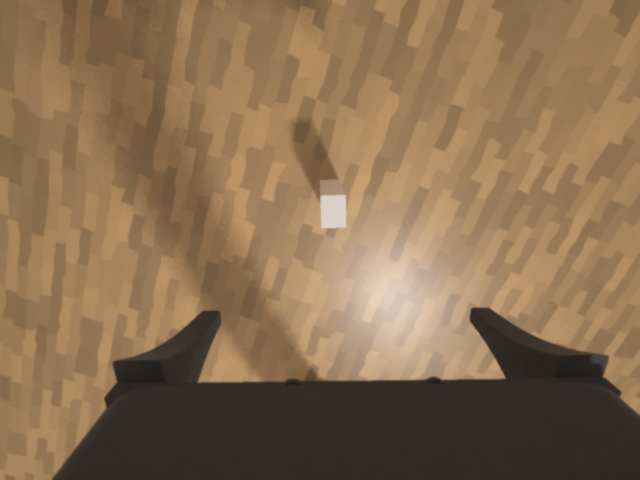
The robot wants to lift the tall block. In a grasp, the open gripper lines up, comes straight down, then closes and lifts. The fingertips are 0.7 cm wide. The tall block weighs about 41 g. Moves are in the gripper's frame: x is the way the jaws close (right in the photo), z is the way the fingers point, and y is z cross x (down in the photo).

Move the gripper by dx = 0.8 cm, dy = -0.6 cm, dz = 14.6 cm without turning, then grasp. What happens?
It's held firmly, and lifts cleanly.

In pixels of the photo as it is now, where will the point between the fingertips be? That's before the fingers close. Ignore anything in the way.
(341, 215)
